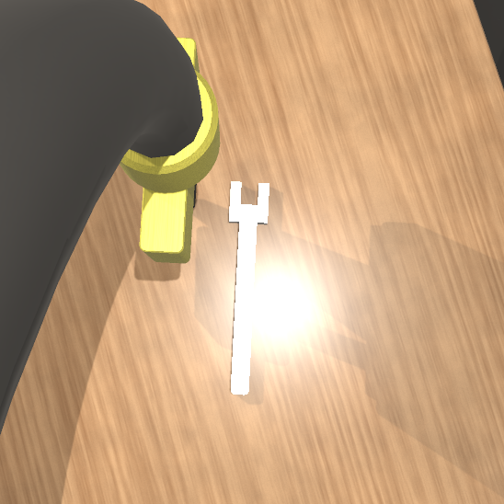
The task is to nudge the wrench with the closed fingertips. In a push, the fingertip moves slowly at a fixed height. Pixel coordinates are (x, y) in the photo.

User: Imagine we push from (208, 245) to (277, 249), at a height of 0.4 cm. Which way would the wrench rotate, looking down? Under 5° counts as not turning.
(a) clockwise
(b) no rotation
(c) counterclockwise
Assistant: a
